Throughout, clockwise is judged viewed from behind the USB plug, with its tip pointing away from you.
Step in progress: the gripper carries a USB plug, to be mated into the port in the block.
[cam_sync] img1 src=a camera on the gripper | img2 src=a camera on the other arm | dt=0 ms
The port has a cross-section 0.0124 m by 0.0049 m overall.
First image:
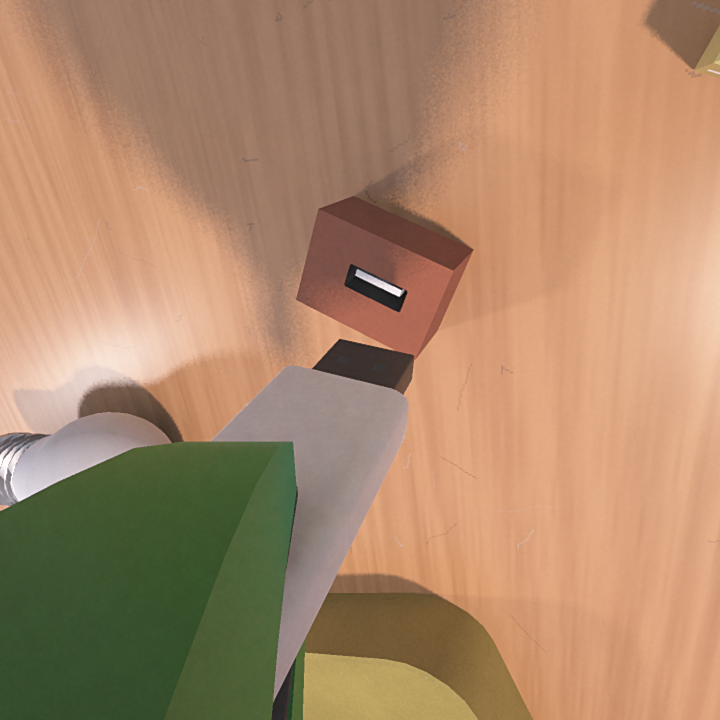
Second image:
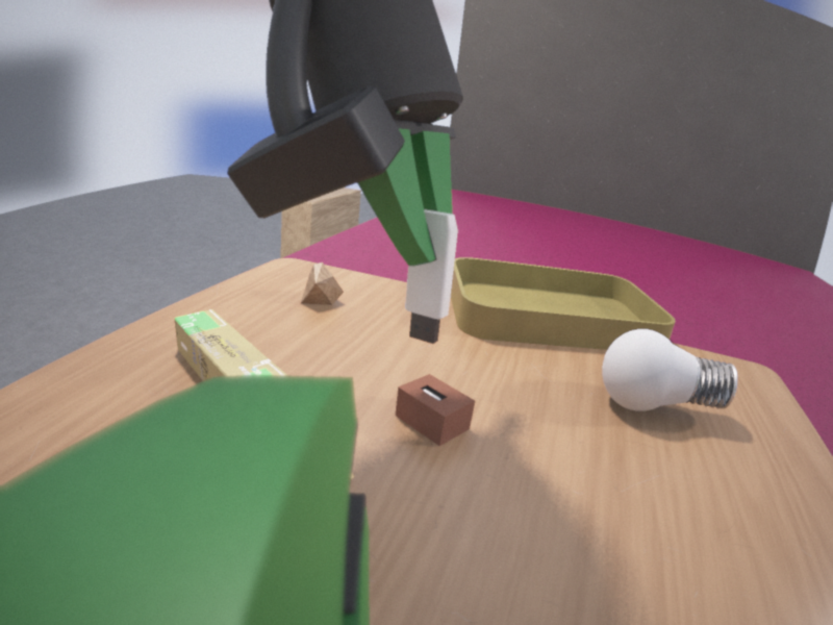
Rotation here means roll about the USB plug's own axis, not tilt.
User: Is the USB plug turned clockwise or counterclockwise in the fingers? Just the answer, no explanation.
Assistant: Clockwise
